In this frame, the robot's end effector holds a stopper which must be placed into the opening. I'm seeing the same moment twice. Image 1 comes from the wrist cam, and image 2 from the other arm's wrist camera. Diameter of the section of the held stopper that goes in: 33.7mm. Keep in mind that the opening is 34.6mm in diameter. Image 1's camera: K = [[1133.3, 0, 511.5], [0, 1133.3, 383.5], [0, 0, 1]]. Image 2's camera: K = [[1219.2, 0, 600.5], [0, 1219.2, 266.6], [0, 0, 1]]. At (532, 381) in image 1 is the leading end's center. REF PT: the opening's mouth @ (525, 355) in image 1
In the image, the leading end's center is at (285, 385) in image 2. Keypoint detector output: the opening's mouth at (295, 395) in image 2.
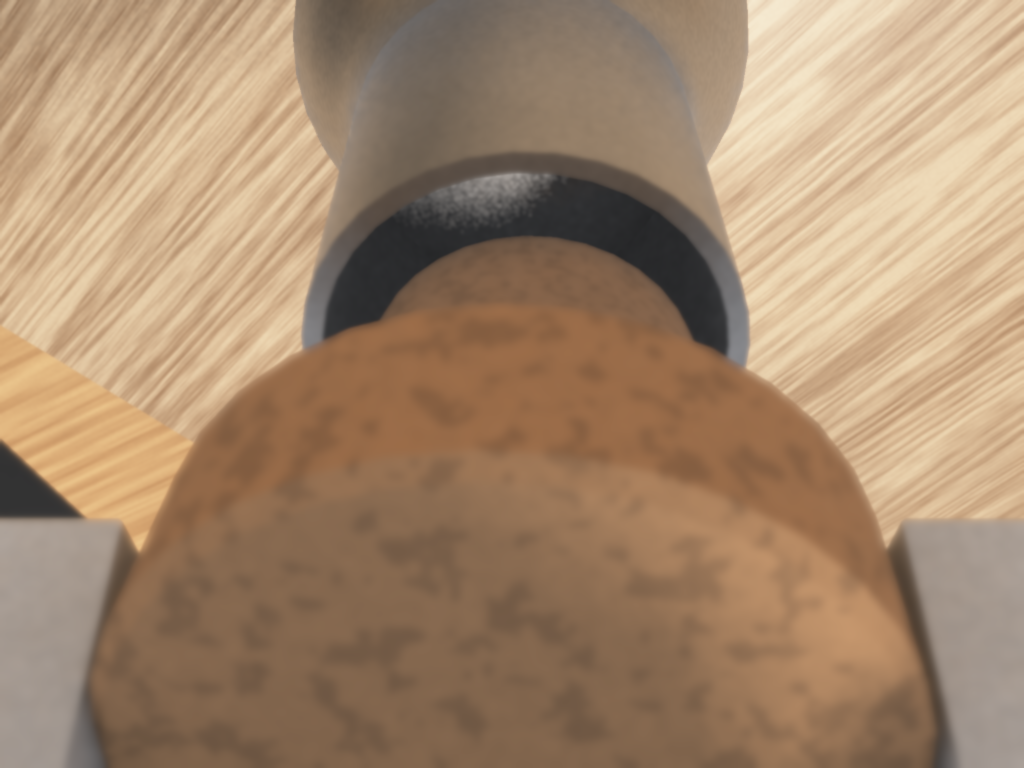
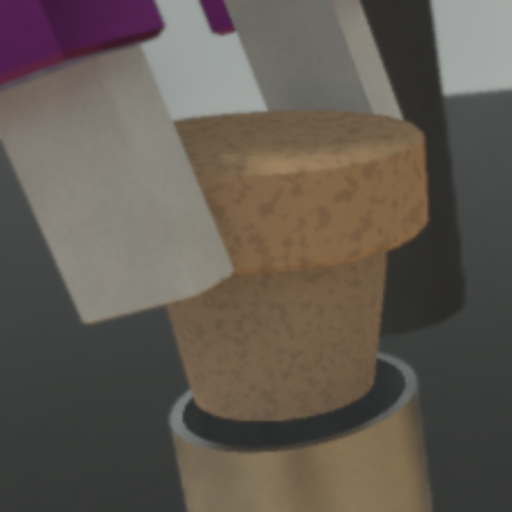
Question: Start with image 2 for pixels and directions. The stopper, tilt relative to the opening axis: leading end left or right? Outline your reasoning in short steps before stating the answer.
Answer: Leading end at (285, 385)
30 mm back along its center line: (269, 200)
If it were straight, that would be at (256, 202)
The difference has a component of 13.2 px right
At about 6.89 px/mm, that's 13.2 / 6.89 = 1.9 mm
Its back end leans asin(1.9 / 30) = 4° that way, so its leading end points left
Answer: left

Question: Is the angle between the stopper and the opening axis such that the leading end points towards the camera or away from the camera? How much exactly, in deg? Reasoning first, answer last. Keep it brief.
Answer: If it were straight, the stopper would be seen about 67° from end-on
It's seen about 69° from end-on
Its back end leans 69 - 67 = 2° away from the camera, so its leading end points towards the camera
Answer: 2° towards

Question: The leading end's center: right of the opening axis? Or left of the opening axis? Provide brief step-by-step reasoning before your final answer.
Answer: Leading end at (285, 385), opening at (295, 395)
Gap along the axis ≈ 2.0 mm
Pushed straight in, it lands at (287, 396)
Its miss has a component of 8.8 px left
Scale that way ≈ 6.54 px/mm
Offset = 8.8 / 6.54 = 1.3 mm
Answer: left
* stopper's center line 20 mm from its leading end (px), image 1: (521, 544)
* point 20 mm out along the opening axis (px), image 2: (277, 277)
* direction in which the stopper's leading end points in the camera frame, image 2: [0.01, 0.96, 0.29]
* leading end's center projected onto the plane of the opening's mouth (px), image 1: (532, 367)
